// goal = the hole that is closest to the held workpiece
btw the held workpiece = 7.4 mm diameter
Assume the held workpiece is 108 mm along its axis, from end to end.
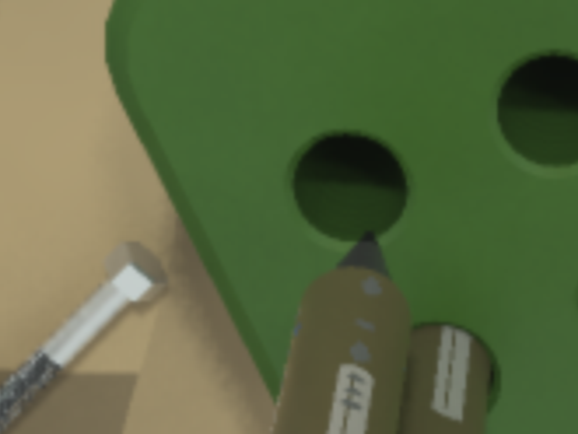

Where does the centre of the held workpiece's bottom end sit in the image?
(369, 235)
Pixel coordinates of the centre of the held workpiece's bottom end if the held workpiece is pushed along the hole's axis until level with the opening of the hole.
(371, 225)
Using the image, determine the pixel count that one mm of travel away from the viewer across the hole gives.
13.5
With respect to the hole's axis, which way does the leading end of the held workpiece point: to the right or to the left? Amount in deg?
0°
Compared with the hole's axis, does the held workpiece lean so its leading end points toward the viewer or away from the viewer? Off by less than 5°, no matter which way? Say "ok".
ok
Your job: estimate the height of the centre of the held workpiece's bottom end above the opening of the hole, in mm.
1.7 mm
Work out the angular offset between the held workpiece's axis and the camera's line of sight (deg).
24°
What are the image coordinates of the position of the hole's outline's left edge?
(292, 178)
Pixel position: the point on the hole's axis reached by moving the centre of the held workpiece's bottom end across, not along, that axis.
(347, 201)
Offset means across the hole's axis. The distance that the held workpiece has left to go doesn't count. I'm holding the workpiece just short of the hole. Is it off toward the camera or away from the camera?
It's off away from the camera.
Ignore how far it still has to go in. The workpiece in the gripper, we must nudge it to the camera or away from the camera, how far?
To the camera, 2.1 mm.
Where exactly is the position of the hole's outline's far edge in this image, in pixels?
(339, 243)
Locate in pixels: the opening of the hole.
(349, 191)
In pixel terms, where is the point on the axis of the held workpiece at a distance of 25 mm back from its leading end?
(339, 402)
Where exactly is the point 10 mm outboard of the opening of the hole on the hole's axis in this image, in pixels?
(336, 251)
